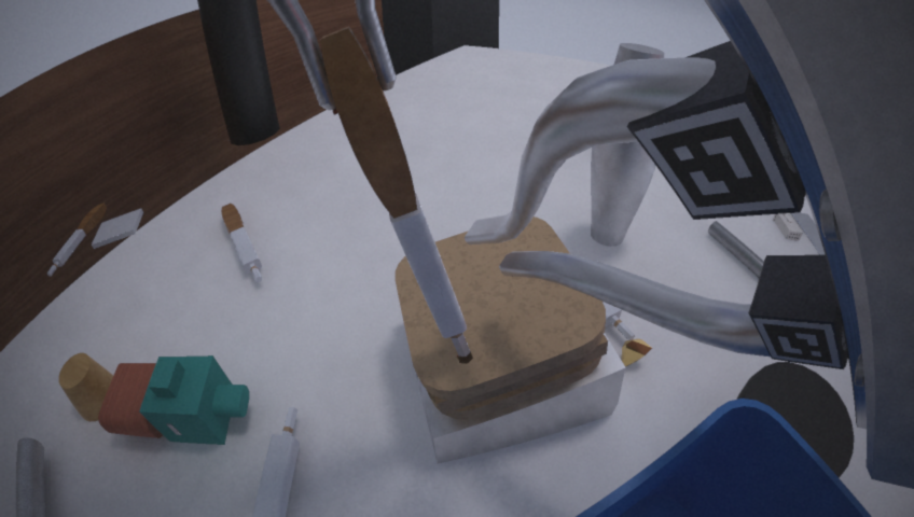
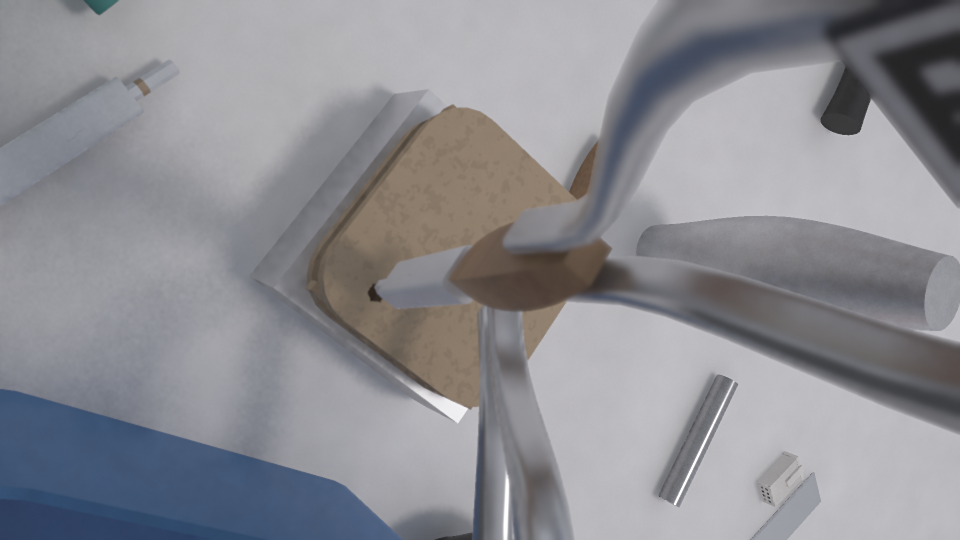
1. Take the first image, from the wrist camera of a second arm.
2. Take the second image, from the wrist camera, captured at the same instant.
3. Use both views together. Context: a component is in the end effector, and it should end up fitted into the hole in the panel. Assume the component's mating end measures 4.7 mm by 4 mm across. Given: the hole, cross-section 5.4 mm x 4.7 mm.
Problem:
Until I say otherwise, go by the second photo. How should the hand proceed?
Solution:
Swing the component's rear end 5° toward the bottom of the picture, pivoting on its tip. Shift the component 1.6 mm toward the bottom of the picture and 1.2 mm toward the viewer. Then guide it straight in.
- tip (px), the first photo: [463, 351]
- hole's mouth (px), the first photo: [465, 357]
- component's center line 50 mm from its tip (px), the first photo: [414, 232]
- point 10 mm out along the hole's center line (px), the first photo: [458, 339]
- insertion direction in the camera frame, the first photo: [0.21, 0.72, 0.66]
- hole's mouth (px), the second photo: [376, 293]
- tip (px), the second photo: [382, 287]
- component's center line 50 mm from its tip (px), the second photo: [453, 276]
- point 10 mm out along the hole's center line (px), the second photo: [387, 294]
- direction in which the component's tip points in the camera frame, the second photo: [-0.43, 0.07, 0.90]
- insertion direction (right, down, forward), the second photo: [-0.42, -0.01, 0.91]
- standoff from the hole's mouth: 0.3 mm
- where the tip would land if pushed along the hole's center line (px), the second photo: [381, 287]
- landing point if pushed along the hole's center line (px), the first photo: [464, 352]
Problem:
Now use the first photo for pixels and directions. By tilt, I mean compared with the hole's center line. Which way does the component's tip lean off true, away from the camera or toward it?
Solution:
Toward
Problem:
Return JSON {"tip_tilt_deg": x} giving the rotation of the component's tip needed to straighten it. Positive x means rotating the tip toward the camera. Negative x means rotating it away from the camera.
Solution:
{"tip_tilt_deg": -4}
